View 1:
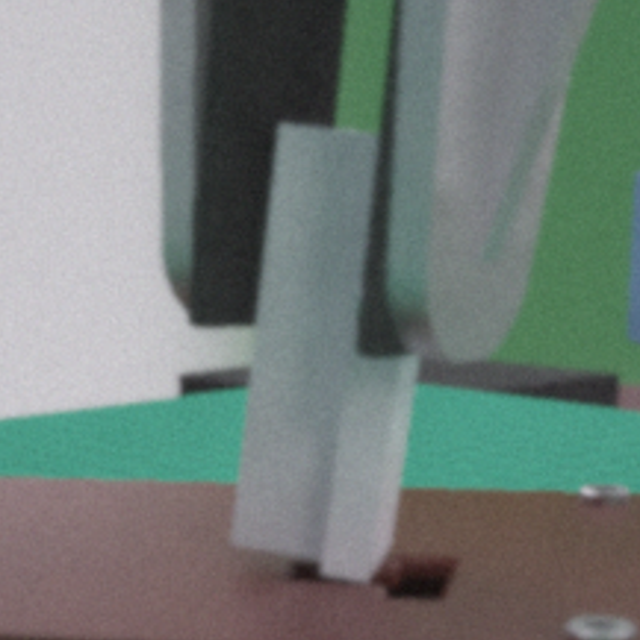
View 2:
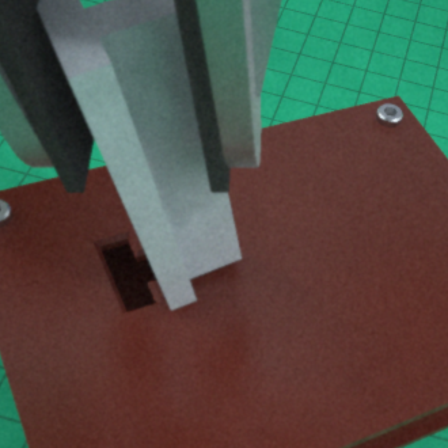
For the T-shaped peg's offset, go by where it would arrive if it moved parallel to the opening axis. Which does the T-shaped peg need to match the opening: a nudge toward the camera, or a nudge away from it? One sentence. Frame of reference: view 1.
It needs a nudge toward the camera.
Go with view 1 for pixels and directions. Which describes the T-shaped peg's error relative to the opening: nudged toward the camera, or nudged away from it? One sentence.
It's nudged away from the camera.
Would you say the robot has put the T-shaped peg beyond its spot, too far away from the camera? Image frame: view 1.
Yes
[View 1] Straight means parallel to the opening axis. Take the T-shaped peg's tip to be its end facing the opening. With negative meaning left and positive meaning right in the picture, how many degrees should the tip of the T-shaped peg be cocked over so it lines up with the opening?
8°
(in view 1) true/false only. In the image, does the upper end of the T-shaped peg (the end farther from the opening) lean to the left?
false
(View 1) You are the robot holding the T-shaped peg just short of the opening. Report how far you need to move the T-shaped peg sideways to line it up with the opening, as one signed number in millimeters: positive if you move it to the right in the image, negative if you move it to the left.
+5.3 mm
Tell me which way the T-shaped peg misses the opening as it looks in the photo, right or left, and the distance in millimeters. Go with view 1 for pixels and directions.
Left, 5.3 millimeters
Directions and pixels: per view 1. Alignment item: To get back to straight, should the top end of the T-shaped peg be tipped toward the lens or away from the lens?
The top end should be tipped 3° away from the lens.
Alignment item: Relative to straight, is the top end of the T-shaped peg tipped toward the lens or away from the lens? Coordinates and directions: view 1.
The top end is tipped 3° toward the lens.
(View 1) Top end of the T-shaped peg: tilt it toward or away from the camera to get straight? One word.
away
